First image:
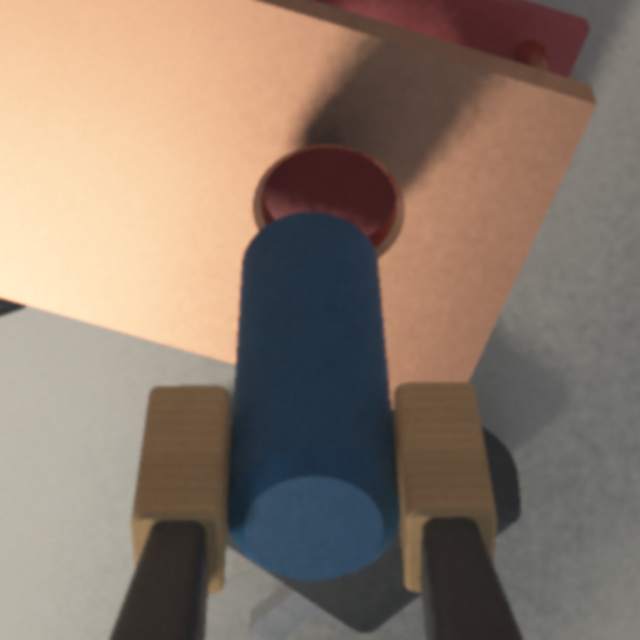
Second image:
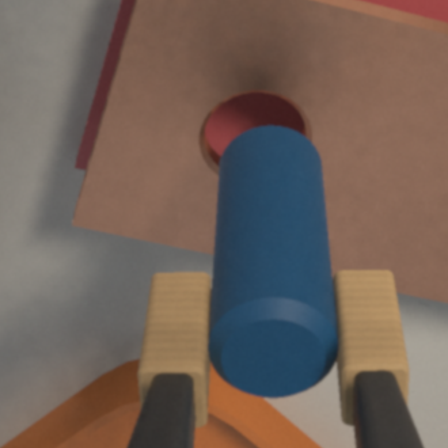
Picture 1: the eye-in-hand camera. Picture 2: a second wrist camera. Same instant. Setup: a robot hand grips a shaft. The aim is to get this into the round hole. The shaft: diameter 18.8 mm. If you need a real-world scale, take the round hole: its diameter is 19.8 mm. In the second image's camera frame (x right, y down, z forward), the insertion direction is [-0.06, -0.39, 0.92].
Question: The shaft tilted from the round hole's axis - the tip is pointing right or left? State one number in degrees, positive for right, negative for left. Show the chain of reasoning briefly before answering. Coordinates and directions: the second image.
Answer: Tip at [270, 163]
30 mm back along its center line: [272, 275]
If it were straight, that would be at [283, 274]
The difference has a component of 11.7 px left
At about 6.4 px/mm, that's 11.7 / 6.4 = 1.8 mm
Its tail end leans asin(1.8 / 30) = 3° that way, so its tip points right
Final answer: 3
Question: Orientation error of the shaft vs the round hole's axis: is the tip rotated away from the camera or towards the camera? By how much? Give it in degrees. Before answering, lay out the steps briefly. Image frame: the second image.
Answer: Tip at [270, 163]
30 mm back along its center line: [272, 275]
If it were straight, that would be at [283, 274]
The difference has a component of 0.1 px towards the camera
At about 5.07 px/mm, that's 0.1 / 5.07 = 0.0 mm
Its tail end leans asin(0.0 / 30) = 0° that way
Final answer: 0°
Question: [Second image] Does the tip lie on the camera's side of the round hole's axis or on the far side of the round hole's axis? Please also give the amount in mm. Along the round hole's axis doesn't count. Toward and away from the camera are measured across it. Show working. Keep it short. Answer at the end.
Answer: The second image: tip at [270, 163], round hole at [255, 139]
The first image: tip at [309, 261], round hole at [328, 210]
Let g be the gap along the axis, d the offset away from the second image's camera, and s the offset to the right in the second image
s ≈ 2.3 mm
In the second image it looks 4.5 mm out along the axis: 0.55 g + 0.83 d - 0.01 s = 4.5
In the first image it looks 7.0 mm out along the axis: 0.56 g - 0.82 d + 0.12 s = 7.0
Solving: g = 10.1 mm, d = -1.3 mm
Final answer: camera's side, 1.3 mm
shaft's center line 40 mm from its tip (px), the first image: [313, 478]
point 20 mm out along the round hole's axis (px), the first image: [322, 298]
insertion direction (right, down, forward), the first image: [0.06, -0.40, 0.91]
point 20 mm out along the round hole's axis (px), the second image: [262, 203]
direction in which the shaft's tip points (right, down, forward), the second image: [0.00, -0.40, 0.92]
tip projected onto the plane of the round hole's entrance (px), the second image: [266, 132]
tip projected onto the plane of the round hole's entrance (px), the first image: [313, 218]
